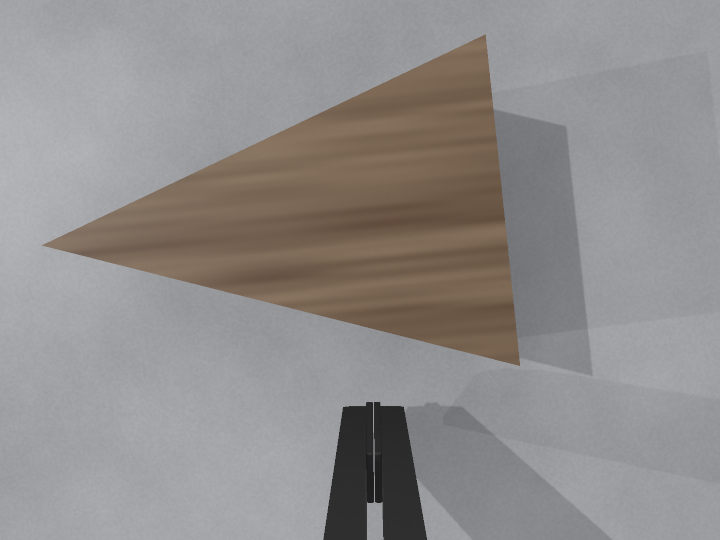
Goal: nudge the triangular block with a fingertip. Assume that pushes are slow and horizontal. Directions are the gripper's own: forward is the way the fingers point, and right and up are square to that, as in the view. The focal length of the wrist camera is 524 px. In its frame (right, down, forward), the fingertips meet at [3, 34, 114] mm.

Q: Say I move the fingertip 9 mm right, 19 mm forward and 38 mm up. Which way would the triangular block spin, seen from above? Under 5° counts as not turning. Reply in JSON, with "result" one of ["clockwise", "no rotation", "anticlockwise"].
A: {"result": "anticlockwise"}

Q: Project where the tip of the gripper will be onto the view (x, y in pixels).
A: [411, 229]

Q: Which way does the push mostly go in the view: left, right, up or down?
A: up

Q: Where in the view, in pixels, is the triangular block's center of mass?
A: [350, 224]

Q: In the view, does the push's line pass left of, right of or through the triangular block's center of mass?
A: Right of it

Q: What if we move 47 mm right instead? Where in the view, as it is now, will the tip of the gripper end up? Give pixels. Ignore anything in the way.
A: [589, 423]

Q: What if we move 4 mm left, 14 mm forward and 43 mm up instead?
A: [351, 216]
